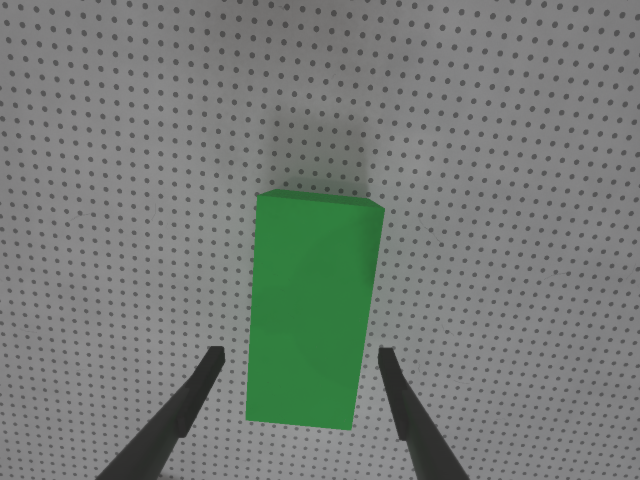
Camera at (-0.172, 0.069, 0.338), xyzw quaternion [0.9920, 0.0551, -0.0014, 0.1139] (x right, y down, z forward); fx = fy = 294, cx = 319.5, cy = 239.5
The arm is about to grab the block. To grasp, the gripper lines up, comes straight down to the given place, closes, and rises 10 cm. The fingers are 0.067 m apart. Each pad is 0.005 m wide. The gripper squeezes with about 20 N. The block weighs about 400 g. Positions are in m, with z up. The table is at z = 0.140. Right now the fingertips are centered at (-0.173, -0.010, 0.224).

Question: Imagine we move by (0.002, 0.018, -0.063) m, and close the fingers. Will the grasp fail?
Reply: No

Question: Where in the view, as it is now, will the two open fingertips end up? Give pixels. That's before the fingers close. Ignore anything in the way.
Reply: (261, 268) and (367, 269)

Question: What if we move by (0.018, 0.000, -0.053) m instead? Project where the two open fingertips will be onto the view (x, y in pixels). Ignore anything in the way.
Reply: (282, 305) and (391, 306)

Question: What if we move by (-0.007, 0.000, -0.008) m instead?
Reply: (216, 341) and (360, 342)

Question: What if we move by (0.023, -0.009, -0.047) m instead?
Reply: (289, 324) and (400, 325)
